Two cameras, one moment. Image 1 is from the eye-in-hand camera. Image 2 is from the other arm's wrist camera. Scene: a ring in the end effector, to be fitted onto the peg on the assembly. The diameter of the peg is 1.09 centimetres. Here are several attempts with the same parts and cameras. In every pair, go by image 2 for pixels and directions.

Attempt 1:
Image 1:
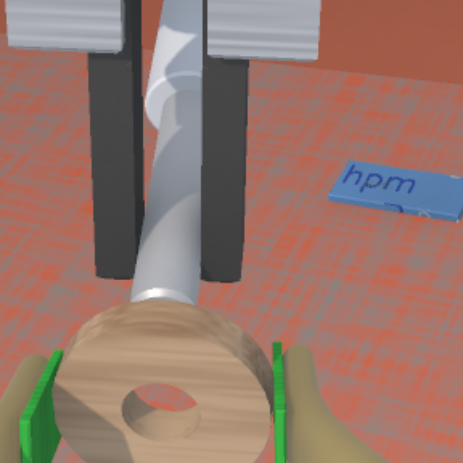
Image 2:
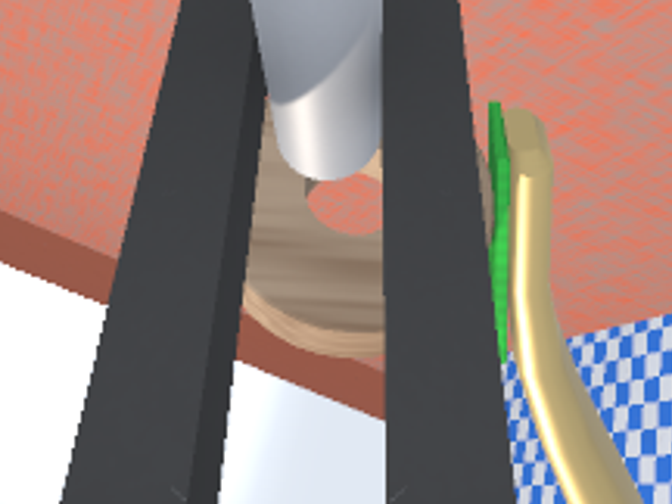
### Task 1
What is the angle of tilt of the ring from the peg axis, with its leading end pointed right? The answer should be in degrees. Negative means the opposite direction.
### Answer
5.6
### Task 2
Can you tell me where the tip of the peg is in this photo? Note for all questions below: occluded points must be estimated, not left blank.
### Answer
x=329, y=133

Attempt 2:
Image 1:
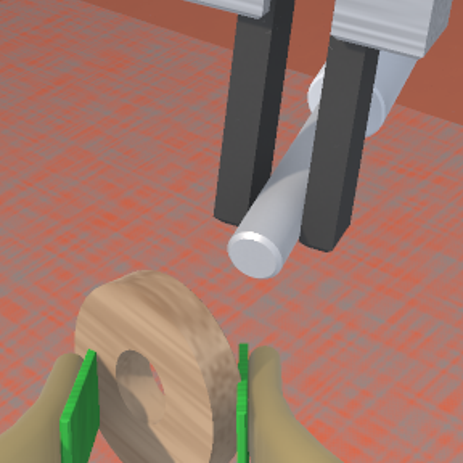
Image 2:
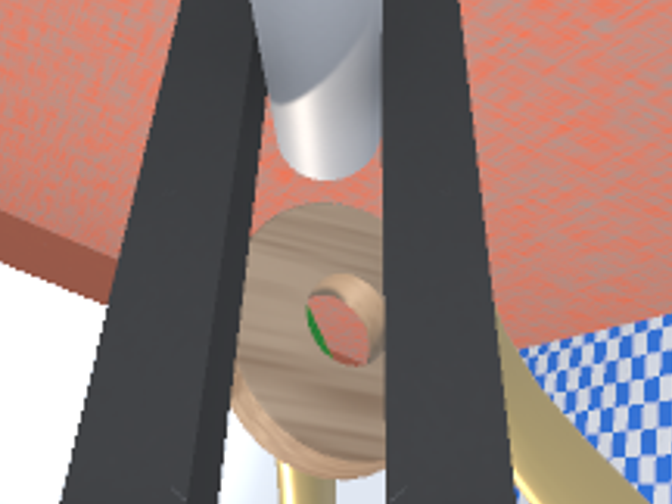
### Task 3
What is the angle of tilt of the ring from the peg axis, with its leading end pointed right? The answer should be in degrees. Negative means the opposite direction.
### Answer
26.3
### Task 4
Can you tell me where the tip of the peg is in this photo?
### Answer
x=329, y=133

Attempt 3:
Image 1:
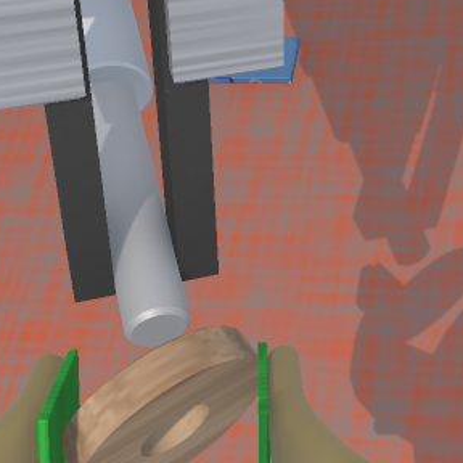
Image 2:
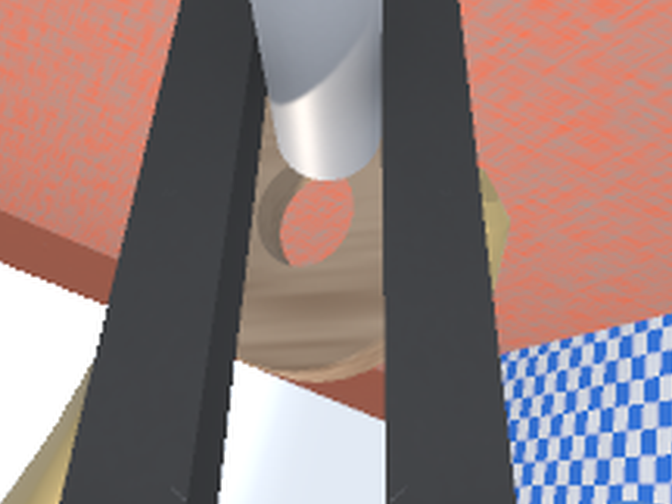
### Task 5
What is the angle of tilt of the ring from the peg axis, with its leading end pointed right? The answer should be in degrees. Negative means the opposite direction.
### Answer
-20.0
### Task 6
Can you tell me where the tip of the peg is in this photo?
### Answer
x=329, y=133

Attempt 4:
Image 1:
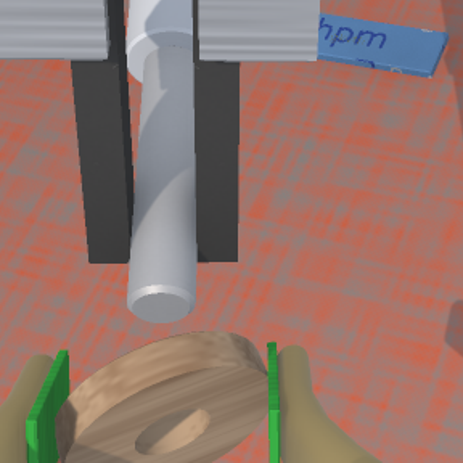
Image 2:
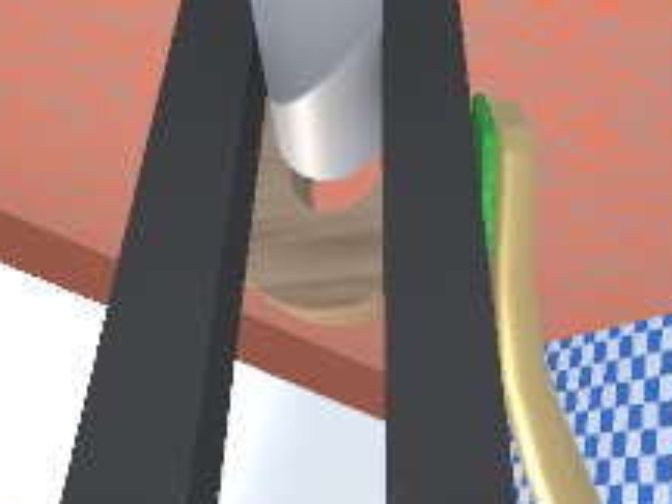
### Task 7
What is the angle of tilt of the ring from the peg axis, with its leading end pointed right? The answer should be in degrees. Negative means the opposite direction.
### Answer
-20.7
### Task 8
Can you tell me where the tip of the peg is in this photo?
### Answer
x=329, y=133

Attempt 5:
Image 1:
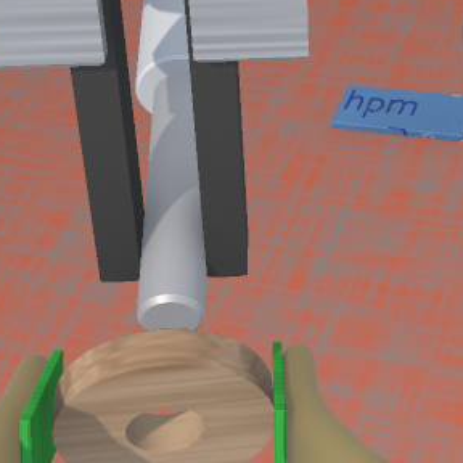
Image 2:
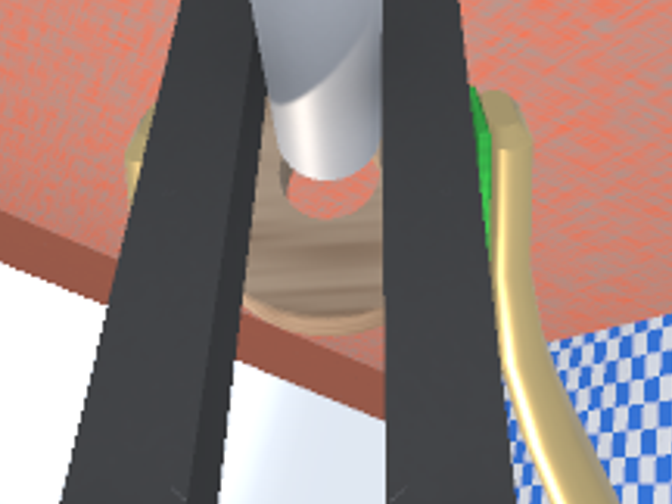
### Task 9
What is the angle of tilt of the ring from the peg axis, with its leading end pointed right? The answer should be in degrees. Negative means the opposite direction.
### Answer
-3.8
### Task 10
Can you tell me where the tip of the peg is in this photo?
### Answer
x=329, y=133
